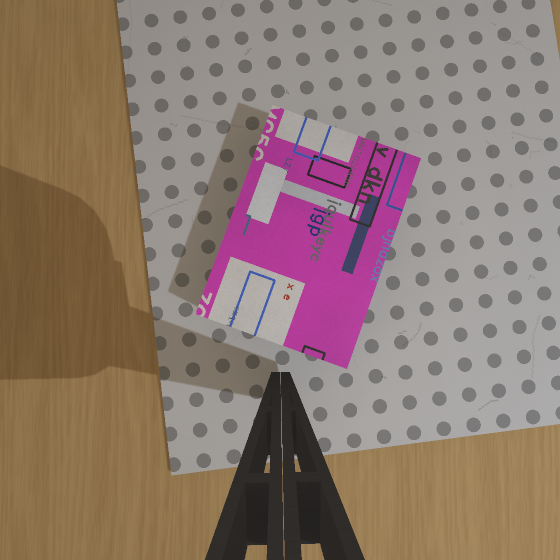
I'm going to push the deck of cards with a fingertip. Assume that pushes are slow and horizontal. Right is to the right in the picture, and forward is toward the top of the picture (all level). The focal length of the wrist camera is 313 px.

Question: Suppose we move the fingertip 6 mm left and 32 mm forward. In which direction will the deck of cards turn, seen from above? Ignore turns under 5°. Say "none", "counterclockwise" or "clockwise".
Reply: clockwise

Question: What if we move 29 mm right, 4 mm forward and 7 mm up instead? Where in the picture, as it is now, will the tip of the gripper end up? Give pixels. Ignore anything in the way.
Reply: (351, 383)
